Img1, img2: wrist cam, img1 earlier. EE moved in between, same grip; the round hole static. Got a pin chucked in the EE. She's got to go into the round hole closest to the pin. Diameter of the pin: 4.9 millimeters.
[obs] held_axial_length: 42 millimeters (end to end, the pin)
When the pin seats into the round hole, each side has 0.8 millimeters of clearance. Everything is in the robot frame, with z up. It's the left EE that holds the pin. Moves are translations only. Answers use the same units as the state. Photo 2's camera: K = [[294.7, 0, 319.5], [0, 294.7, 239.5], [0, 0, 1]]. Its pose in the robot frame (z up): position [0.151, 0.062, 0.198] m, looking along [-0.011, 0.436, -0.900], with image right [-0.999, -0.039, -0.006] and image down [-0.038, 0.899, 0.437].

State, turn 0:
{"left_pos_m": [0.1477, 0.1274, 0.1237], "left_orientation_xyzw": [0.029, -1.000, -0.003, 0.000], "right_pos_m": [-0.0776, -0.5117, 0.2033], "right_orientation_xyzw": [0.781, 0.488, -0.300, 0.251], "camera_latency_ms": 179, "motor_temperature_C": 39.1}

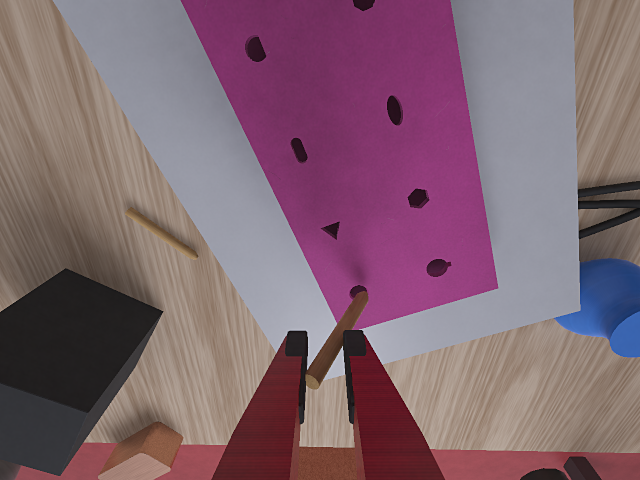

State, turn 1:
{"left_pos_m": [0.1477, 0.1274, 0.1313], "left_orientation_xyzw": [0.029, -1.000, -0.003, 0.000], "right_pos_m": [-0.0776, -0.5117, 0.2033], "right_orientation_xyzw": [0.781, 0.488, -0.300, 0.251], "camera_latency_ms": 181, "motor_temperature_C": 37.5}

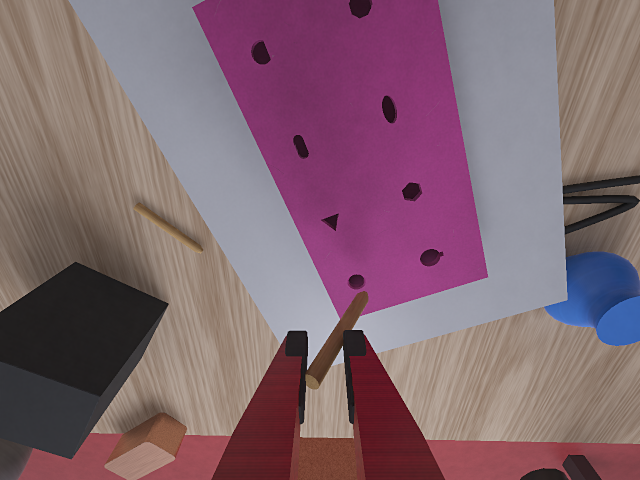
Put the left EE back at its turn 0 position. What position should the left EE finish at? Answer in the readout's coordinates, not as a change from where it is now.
[0.1477, 0.1274, 0.1237]

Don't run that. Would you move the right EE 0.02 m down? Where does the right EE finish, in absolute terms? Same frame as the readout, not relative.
[-0.0776, -0.5117, 0.1833]

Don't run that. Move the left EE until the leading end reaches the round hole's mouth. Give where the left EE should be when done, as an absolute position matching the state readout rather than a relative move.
[0.1494, 0.1293, 0.1206]
